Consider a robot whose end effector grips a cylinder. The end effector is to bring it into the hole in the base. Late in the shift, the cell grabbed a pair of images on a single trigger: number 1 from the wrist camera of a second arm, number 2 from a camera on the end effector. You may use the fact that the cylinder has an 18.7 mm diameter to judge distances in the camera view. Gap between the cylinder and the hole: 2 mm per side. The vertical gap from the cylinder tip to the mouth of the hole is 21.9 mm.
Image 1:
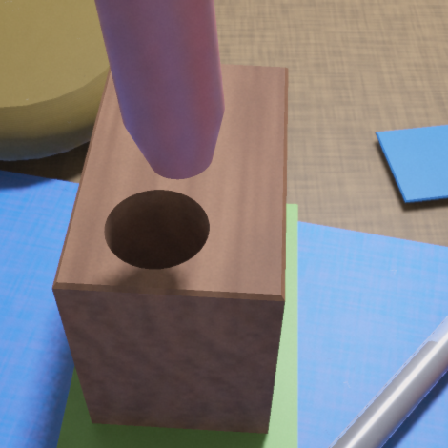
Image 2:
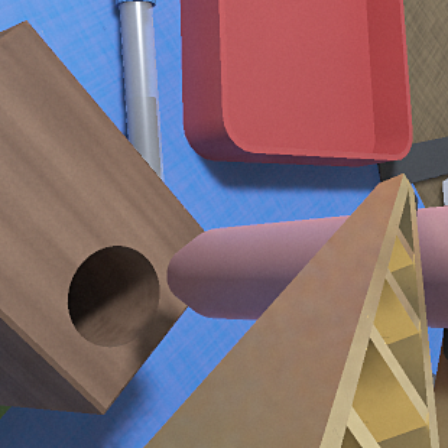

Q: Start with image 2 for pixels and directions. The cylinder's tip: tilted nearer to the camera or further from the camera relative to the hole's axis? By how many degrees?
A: further, 6°
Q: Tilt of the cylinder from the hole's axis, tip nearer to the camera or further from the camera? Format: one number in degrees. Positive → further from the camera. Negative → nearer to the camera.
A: 6
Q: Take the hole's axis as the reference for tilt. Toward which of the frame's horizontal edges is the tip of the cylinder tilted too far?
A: Toward the top edge
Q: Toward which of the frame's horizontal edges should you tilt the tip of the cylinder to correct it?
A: Toward the bottom edge
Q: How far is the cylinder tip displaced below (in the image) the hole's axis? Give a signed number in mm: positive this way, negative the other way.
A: -3.7
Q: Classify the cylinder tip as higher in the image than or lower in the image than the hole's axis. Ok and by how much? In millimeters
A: higher, 3.7 mm
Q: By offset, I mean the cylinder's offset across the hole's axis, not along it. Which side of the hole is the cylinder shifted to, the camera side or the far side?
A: The far side, 5.0 mm.
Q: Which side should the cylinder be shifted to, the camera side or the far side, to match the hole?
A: The camera side, 5.0 mm.
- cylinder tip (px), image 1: [181, 158]
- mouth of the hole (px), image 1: [157, 227]
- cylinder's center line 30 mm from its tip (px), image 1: [157, 15]
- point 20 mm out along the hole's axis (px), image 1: [150, 160]
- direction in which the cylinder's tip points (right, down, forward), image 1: [0.07, 0.67, 0.74]
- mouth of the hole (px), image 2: [115, 295]
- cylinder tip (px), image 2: [192, 273]
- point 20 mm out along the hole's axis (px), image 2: [167, 292]
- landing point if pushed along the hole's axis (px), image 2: [135, 278]
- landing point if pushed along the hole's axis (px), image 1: [185, 232]
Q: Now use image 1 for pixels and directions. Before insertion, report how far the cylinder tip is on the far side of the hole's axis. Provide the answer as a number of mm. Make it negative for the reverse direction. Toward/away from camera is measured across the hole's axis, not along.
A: -1.8
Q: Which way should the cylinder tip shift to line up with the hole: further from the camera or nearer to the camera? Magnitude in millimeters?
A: further, 1.8 mm
